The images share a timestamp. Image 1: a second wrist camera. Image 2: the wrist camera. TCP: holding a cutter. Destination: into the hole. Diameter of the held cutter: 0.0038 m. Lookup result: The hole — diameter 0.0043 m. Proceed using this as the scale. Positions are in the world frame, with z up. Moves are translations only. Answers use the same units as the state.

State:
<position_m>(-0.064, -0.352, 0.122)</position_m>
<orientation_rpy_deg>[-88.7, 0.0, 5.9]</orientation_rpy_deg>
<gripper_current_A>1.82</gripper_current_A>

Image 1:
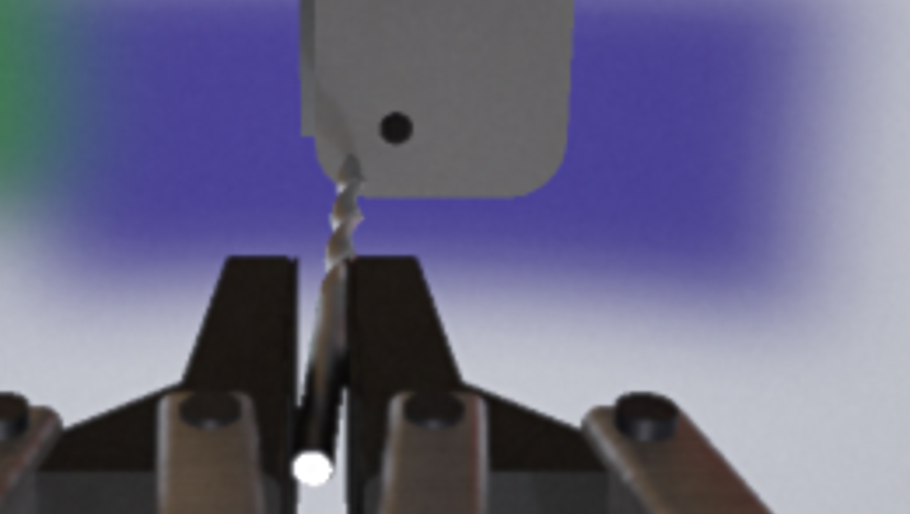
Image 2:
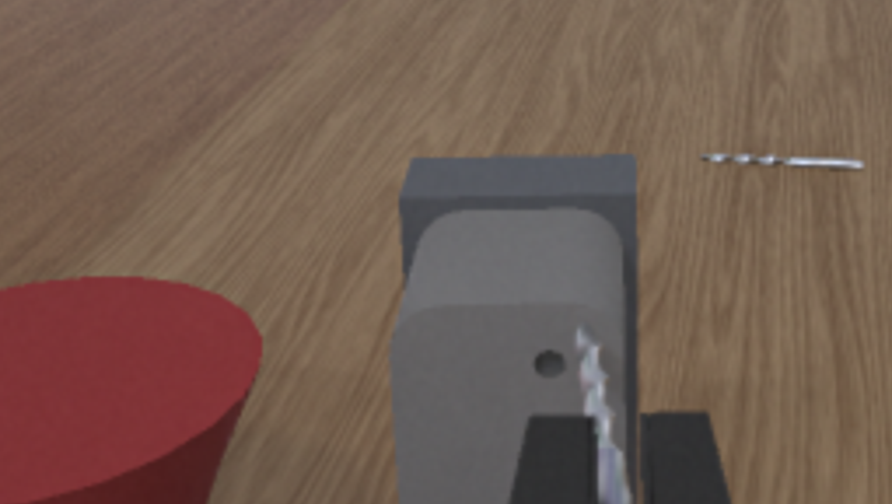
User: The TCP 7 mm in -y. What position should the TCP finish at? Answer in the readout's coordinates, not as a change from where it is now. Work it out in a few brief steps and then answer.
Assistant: Now at (-0.064, -0.352, 0.122)
Move by (0.000, -0.007, 0.000)
x: -0.064 + 0.000 = -0.064
y: -0.352 - 0.007 = -0.359
z: 0.122 + 0.000 = 0.122
Answer: (-0.064, -0.359, 0.122)
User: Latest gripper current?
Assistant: 1.82 A
